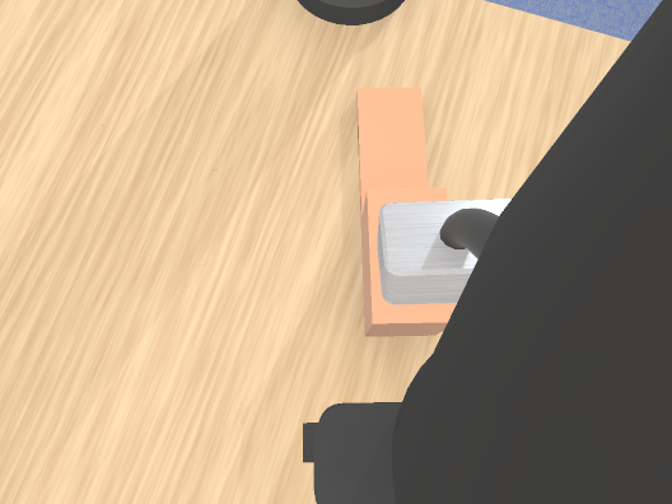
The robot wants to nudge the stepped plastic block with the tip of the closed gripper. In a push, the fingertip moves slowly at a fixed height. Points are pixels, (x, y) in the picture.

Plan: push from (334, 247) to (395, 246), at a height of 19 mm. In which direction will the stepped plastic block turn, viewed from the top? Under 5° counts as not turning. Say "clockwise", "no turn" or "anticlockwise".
no turn
